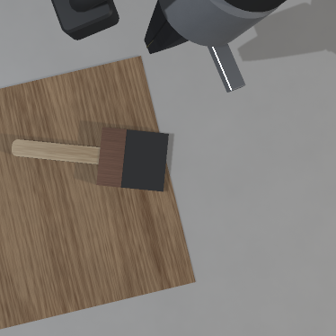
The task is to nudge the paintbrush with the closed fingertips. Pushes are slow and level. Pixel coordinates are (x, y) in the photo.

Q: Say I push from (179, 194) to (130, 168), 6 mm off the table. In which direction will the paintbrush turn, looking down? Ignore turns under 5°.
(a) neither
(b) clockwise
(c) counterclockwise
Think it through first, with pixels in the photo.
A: In the photo, it goes mostly left.
The center of mass is at (107, 156).
The push's line passes through the center of mass.
Pushing left, through the center of mass, slides it with almost no turn.
Answer: a
